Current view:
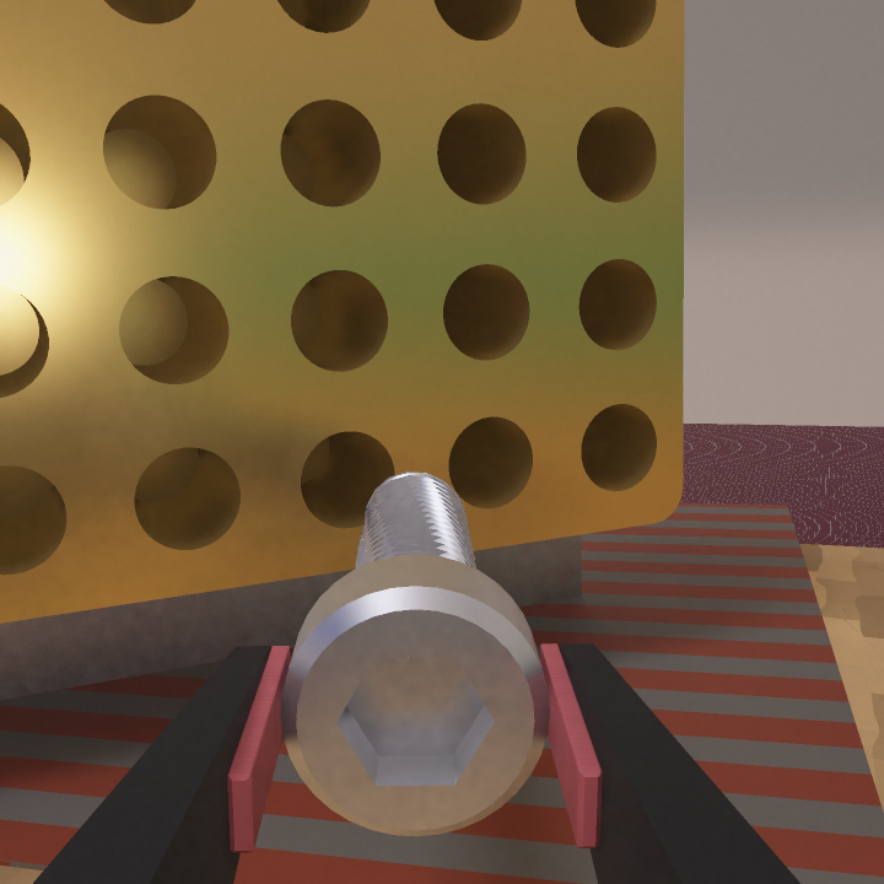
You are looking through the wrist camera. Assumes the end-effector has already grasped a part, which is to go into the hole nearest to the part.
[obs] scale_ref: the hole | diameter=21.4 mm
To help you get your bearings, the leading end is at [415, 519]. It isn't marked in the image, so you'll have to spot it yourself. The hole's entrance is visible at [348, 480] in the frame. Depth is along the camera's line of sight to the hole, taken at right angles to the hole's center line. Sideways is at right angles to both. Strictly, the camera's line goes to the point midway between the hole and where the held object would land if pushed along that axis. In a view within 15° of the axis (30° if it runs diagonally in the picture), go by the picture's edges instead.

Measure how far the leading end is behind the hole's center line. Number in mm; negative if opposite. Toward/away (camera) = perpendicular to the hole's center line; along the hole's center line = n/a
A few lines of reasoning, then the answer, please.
Leading end at [415, 519], hole at [348, 480]
Gap along the axis ≈ 29.1 mm
Pushed straight in, it lands at [366, 491]
Its miss has a component of 21.3 px away from the viewer
Scale that way ≈ 4.29 px/mm
Offset = 21.3 / 4.29 = 5.0 mm
Answer: 5.0

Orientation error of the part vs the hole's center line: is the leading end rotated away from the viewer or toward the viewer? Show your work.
Leading end at [415, 519]
50 mm back along its center line: [415, 611]
If it were straight, that would be at [537, 590]
The difference has a component of 83.9 px toward the viewer
At about 5.88 px/mm, that's 83.9 / 5.88 = 14.3 mm
Its rear end leans asin(14.3 / 50) = 17° that way, so its leading end points away from the viewer
Answer: Away

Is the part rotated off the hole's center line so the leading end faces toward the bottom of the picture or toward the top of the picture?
Up
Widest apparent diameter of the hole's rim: 99 px
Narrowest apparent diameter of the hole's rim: 92 px
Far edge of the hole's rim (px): [388, 502]
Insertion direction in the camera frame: [-0.39, -0.14, 0.91]
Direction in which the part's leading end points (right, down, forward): [-0.03, -0.20, 0.98]
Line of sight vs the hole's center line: 21°
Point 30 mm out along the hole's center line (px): [397, 507]
